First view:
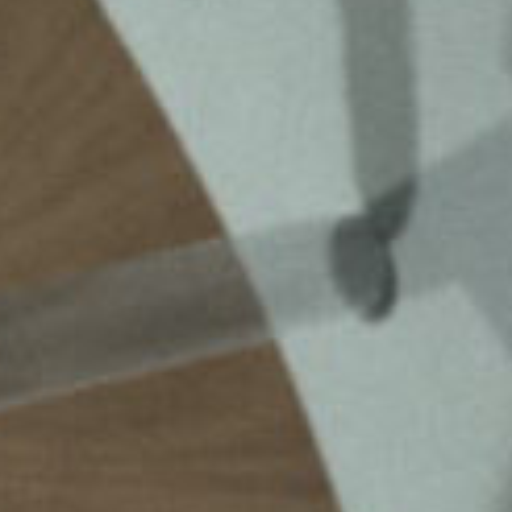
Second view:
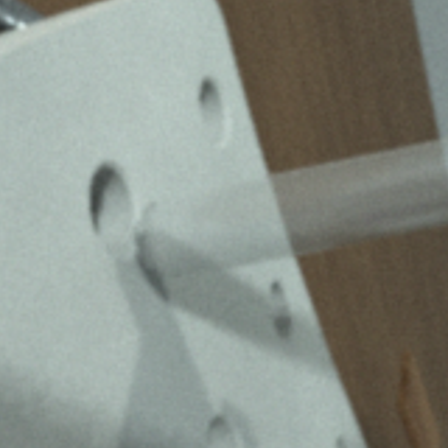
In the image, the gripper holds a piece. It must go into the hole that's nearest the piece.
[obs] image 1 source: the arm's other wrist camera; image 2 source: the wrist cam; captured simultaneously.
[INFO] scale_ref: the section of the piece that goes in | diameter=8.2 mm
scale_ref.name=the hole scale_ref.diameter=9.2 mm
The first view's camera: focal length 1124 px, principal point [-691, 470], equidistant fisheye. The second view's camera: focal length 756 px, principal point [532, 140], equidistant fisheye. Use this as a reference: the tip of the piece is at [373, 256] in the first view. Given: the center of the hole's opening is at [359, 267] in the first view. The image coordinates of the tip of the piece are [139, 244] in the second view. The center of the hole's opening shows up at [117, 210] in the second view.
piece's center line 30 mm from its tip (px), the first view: [73, 331]
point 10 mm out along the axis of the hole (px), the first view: [277, 304]
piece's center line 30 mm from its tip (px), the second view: [421, 187]
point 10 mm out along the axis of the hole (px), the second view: [201, 194]
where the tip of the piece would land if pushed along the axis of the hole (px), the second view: [130, 246]
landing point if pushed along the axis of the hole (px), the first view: [382, 252]
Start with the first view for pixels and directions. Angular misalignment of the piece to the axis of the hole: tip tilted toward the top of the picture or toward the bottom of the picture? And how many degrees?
down, 7°
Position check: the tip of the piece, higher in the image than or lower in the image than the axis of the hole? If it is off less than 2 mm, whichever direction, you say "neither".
neither
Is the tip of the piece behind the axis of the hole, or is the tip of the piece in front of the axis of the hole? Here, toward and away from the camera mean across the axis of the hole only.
in front
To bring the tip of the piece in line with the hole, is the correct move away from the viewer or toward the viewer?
away
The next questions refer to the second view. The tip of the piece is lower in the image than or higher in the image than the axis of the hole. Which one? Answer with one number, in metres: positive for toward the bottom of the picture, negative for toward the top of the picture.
0.004
